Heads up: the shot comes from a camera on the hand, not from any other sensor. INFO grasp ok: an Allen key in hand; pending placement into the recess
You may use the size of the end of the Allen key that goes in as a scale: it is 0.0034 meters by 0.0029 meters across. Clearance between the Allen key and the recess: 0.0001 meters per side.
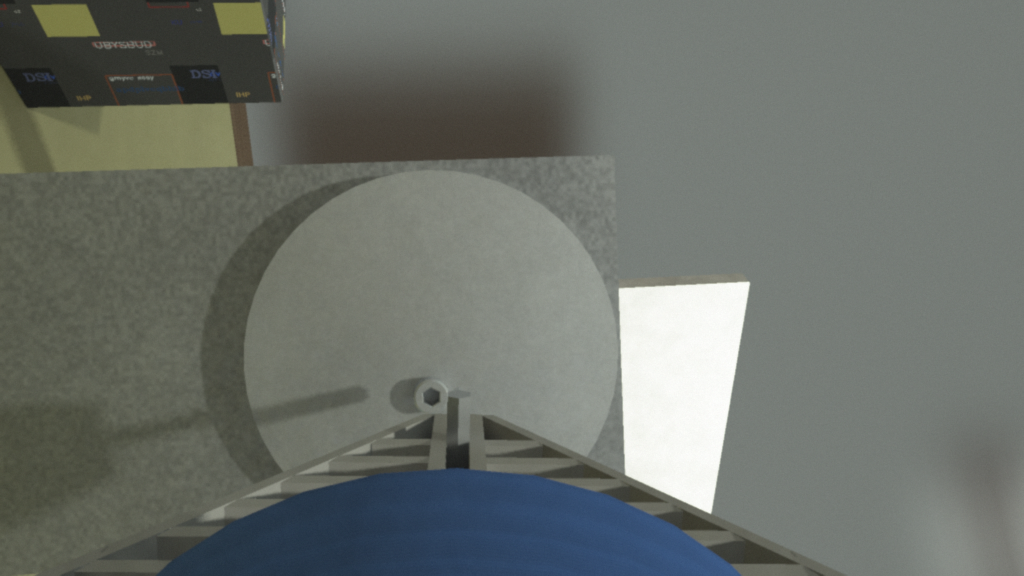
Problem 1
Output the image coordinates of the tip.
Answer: (458, 395)

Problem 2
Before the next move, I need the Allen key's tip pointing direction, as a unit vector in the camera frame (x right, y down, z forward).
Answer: [-0.04, -0.21, 0.98]

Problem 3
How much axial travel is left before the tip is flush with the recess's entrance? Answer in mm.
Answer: Can't tell exactly from nearly end-on: probably 3 to 21 mm. A side view would settle it.

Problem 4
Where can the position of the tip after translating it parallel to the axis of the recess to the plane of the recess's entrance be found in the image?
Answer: (455, 386)

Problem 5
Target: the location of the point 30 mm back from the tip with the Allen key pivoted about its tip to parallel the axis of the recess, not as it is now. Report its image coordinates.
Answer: (472, 429)

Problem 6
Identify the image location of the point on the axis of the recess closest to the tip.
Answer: (433, 407)

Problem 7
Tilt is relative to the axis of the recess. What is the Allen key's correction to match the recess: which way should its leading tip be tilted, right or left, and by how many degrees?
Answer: Left, 4 degrees

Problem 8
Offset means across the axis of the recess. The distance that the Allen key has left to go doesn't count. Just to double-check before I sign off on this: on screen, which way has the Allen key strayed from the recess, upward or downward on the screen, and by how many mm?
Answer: Upward, 2 mm

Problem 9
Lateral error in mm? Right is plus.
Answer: 5 mm

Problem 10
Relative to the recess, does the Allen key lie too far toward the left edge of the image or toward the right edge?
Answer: It lies too far toward the right edge.

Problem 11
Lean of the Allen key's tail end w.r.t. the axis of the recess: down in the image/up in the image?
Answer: down

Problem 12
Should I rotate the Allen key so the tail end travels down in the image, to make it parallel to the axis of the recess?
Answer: no
